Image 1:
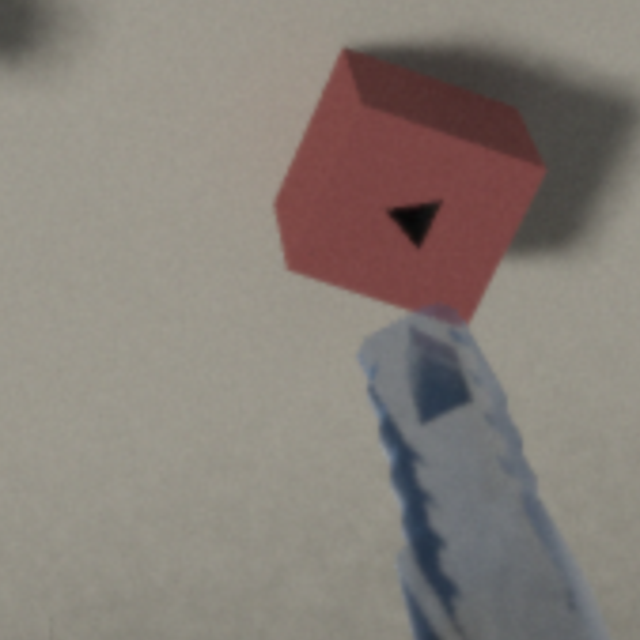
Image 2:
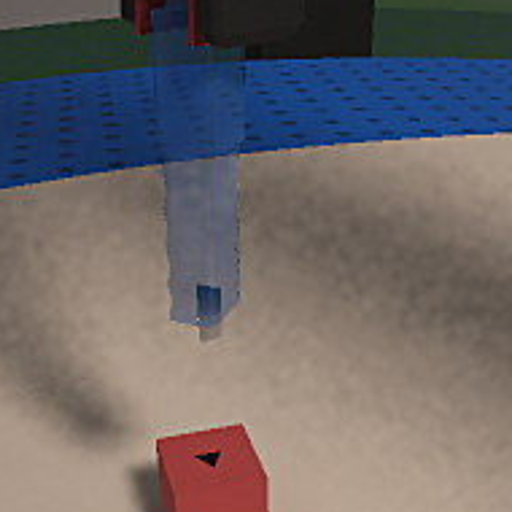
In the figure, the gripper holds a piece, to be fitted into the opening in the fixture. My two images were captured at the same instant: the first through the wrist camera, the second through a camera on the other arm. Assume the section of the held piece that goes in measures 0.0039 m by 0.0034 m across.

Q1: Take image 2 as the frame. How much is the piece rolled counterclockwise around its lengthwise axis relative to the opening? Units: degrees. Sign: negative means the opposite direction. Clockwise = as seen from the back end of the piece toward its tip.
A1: -40

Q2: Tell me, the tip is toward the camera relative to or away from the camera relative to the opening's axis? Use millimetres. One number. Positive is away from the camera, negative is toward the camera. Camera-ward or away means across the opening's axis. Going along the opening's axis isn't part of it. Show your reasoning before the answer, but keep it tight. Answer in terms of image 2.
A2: Image 2: tip at (207, 337), opening at (209, 458)
Image 1: tip at (423, 347), opening at (415, 220)
Let g be the gap along the axis, d the offset away from image 2's camera, and s the offset to the right in image 2
s ≈ 0.6 mm
In image 2 it looks 17.7 mm out along the axis: 0.8 g + 0.6 d = 17.7
In image 1 it looks -2.3 mm across the axis (right is positive): 0.61 d - 0.79 s = -2.3
Solving: g = 24.4 mm, d = -3.0 mm
So: -3.0

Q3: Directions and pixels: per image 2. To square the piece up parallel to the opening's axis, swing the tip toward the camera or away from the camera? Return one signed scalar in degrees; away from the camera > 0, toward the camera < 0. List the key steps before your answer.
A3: If it were straight, the piece would be seen about 61° from end-on
It's seen about 61° from end-on
Its back end leans 61 - 61 = 0°
So: 0

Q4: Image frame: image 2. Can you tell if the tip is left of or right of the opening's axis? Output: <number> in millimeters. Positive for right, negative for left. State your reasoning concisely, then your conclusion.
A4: Tip at (207, 337), opening at (209, 458)
Gap along the axis ≈ 24.4 mm
Pushed straight in, it lands at (214, 469)
Its miss has a component of 3.5 px right
Scale that way ≈ 6.11 px/mm
Offset = 3.5 / 6.11 = 0.6 mm
So: +0.6
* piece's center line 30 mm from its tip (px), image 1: (496, 583)
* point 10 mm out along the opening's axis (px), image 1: (433, 273)
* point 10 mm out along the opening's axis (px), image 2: (207, 407)
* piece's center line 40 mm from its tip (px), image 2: (199, 67)
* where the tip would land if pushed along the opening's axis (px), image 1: (380, 207)

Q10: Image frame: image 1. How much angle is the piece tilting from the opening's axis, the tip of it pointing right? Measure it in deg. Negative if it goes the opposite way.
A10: 0
